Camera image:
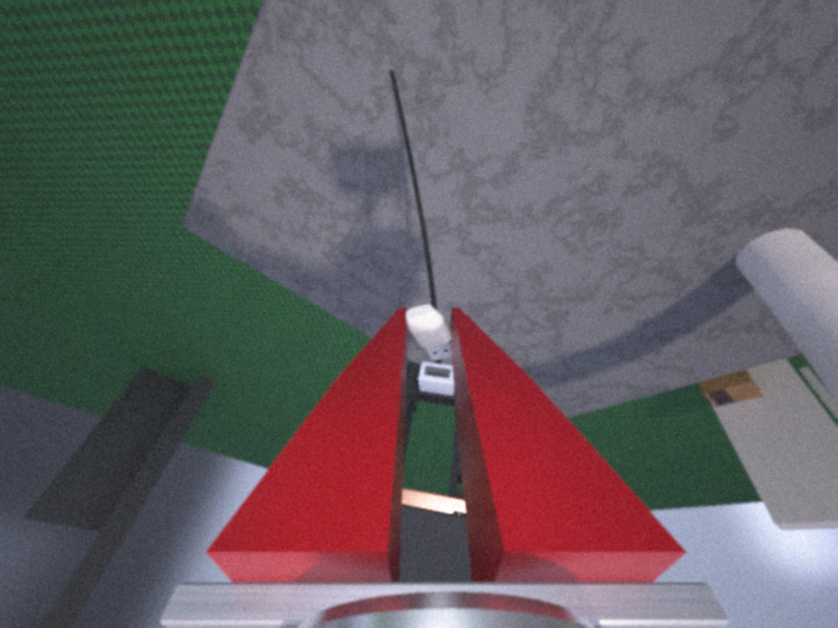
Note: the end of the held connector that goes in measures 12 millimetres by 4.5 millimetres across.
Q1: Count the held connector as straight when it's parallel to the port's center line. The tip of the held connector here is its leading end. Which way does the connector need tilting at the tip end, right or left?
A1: Left
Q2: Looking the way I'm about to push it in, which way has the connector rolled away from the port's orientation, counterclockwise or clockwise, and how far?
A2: Counterclockwise, 8°.
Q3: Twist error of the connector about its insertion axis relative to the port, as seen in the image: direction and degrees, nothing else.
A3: counterclockwise 8°
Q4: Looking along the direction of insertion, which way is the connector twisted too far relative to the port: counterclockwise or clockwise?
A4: counterclockwise
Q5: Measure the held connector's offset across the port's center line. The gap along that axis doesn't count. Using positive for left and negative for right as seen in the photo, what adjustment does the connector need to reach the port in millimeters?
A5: +3.8 mm
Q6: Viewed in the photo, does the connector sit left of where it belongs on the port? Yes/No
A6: No
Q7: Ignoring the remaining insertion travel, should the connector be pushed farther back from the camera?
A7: No.
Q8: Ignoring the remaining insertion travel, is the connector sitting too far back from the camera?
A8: Yes.
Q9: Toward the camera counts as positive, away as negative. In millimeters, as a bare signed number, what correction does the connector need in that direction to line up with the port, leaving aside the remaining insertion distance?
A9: 2.4
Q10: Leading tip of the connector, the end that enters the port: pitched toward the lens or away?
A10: Toward the lens
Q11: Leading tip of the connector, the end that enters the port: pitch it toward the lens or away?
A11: Away
